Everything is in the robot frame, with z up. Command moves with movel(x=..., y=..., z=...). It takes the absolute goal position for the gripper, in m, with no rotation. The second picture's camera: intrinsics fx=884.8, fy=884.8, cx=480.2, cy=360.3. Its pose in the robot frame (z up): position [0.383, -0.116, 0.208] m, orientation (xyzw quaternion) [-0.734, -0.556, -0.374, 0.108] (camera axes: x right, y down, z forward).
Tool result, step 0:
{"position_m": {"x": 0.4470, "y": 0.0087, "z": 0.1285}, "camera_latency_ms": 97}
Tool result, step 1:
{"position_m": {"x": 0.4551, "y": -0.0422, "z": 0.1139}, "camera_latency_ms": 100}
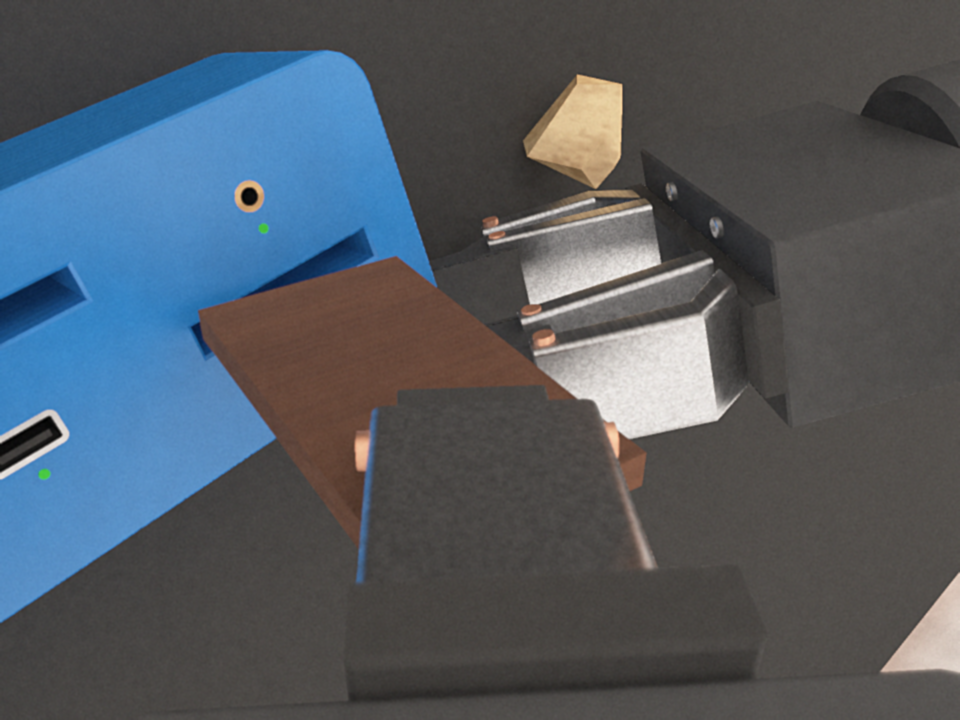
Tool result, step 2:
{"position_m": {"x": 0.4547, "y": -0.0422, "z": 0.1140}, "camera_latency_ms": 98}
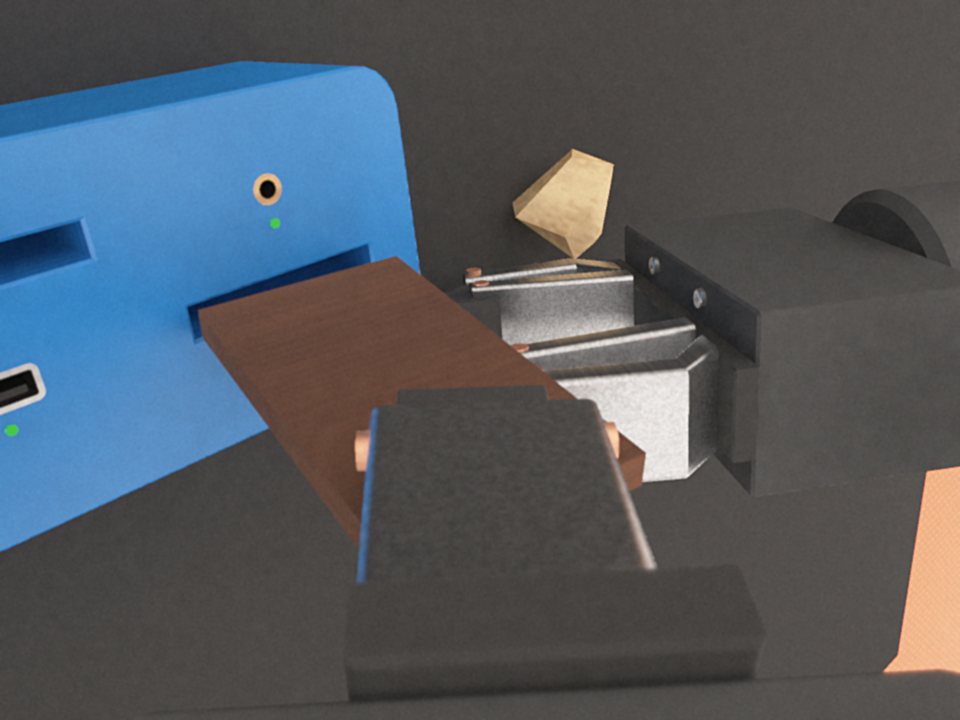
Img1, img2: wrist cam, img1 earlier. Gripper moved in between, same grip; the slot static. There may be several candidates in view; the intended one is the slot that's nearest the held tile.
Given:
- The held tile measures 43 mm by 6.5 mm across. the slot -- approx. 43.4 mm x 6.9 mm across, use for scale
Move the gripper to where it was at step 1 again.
movel(x=0.4551, y=-0.0422, z=0.1139)
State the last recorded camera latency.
98 ms
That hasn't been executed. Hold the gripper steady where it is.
movel(x=0.4547, y=-0.0422, z=0.1140)
